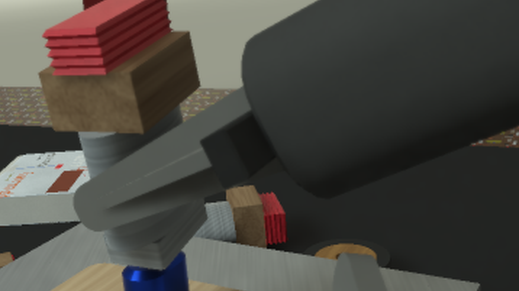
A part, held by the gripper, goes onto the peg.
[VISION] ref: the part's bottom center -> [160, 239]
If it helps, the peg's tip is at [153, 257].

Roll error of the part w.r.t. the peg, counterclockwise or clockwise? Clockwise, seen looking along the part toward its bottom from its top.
Counterclockwise

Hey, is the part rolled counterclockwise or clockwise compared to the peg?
Counterclockwise

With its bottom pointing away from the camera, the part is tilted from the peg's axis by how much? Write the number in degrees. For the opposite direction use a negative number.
7

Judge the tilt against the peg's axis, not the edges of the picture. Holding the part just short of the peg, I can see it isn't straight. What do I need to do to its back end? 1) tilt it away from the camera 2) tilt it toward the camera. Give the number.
1

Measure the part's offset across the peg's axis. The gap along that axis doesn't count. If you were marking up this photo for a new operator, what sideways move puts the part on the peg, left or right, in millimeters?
Left, 2.5 mm

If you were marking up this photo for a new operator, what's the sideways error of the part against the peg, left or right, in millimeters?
Right, 2.5 mm

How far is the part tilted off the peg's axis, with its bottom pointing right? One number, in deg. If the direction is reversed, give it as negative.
6

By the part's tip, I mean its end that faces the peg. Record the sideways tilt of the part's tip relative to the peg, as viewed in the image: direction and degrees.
Right, 6°
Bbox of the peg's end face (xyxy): [128, 244, 177, 270]
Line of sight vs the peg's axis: 66°
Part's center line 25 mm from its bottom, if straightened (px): [150, 154]
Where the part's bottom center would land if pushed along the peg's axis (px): [162, 256]
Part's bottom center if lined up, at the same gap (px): [151, 240]
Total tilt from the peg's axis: 9°
